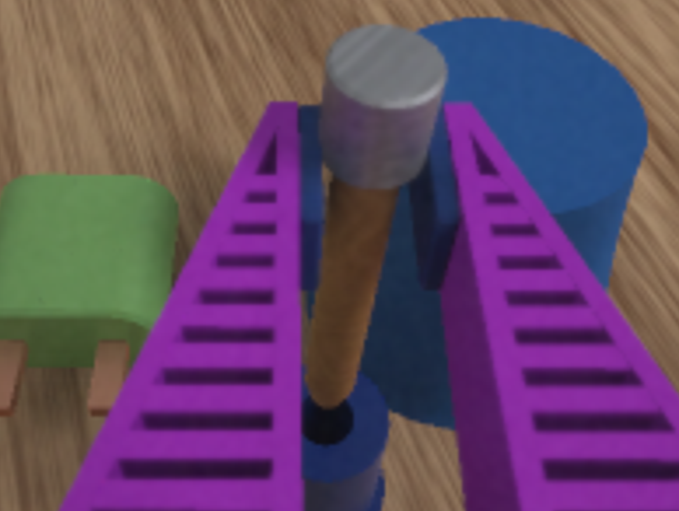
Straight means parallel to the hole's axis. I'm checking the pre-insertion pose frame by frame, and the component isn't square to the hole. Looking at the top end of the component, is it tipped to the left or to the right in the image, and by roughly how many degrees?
To the right, about 2°
